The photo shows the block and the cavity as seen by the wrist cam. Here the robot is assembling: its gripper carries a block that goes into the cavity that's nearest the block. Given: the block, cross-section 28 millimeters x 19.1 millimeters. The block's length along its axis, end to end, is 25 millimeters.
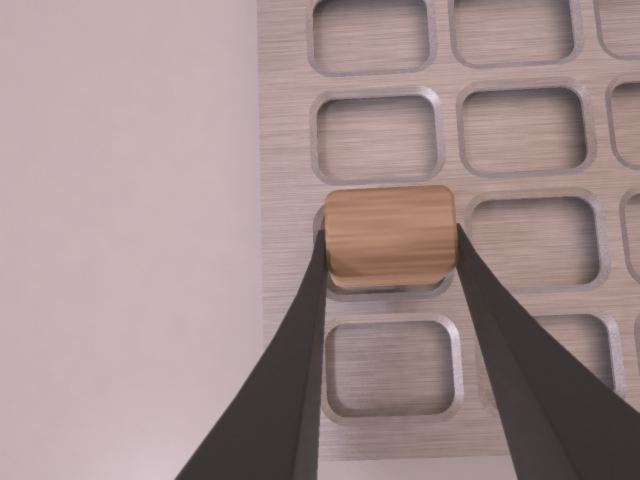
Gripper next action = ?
It's lined up and straight, so slide it straight in.
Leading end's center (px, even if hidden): [386, 247]
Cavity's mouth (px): [382, 247]
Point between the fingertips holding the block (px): [388, 236]
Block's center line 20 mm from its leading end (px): [390, 233]
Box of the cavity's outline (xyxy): [319, 201, 448, 295]
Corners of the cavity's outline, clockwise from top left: [319, 207], [441, 201], [448, 289], [322, 295]
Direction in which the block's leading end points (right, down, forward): [0.04, 0.17, 0.98]

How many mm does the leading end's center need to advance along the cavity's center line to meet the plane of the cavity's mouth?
Hard to tell from nearly end-on: about 0 to 13 mm. A side view would settle it.
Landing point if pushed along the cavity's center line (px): [384, 252]
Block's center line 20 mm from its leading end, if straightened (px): [389, 233]
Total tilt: 0 deg
